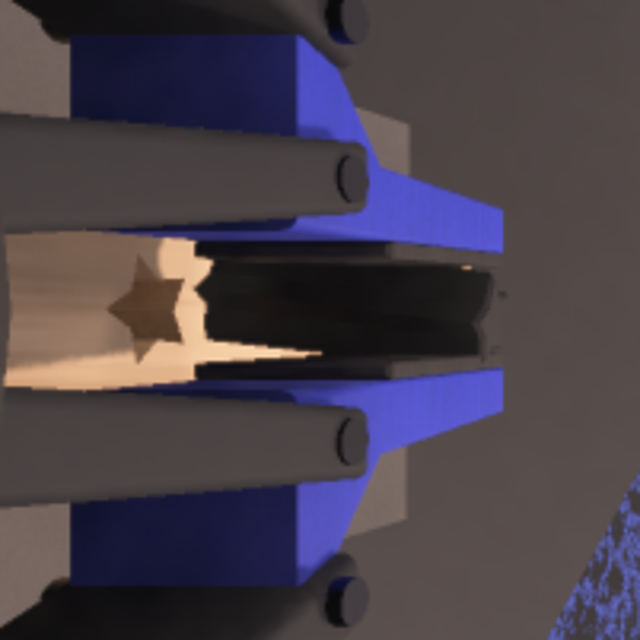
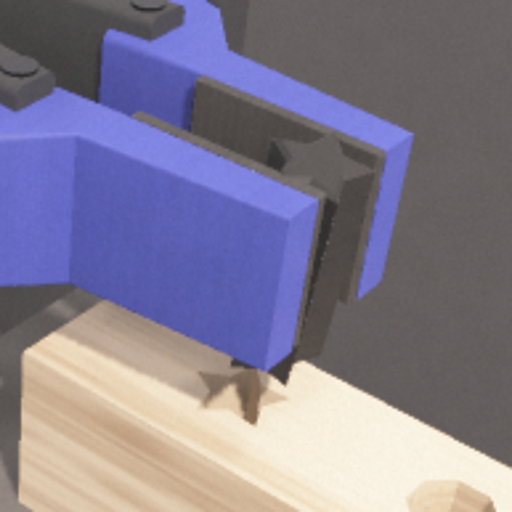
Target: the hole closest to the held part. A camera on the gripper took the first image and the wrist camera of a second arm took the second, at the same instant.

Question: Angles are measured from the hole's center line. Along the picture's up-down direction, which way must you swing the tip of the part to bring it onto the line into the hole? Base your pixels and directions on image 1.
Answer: Downward
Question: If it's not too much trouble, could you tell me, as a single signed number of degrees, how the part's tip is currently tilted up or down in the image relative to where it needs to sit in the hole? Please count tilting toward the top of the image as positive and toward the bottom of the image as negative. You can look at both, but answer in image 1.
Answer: +8°
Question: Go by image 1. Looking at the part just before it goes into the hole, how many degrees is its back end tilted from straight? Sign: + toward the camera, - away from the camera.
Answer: -8°
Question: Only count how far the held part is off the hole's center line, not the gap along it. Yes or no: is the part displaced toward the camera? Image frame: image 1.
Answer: No
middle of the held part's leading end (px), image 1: [217, 288]
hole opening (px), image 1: [150, 310]
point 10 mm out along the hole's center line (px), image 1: [236, 310]
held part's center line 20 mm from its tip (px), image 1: [394, 310]
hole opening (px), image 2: [238, 393]
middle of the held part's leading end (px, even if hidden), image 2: [270, 353]
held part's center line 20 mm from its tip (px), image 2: [299, 238]
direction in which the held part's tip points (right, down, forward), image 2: [-0.07, 0.58, 0.81]
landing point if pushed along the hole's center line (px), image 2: [263, 391]
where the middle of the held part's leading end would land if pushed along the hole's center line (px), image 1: [164, 288]
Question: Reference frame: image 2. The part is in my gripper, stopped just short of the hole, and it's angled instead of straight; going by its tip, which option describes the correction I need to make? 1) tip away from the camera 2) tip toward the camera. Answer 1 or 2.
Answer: 2
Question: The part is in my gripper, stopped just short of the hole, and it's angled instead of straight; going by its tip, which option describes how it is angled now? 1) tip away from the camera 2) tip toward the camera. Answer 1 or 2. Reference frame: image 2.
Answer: 1
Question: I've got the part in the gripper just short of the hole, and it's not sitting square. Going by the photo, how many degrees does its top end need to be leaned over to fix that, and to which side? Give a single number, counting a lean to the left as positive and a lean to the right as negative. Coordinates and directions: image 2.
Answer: 3°
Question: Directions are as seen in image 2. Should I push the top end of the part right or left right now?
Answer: Left
